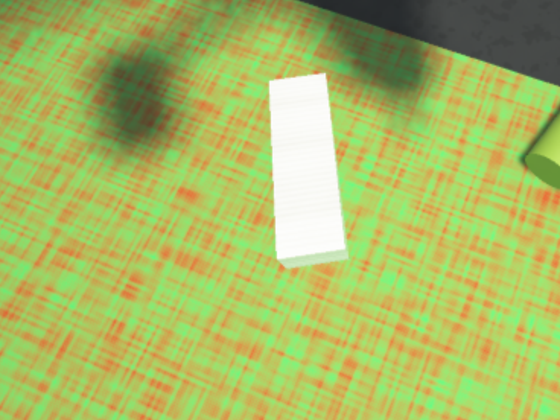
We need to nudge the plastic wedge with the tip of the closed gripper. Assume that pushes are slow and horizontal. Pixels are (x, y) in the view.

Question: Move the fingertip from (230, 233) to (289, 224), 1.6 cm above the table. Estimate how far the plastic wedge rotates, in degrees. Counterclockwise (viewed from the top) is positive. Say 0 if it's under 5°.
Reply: 16
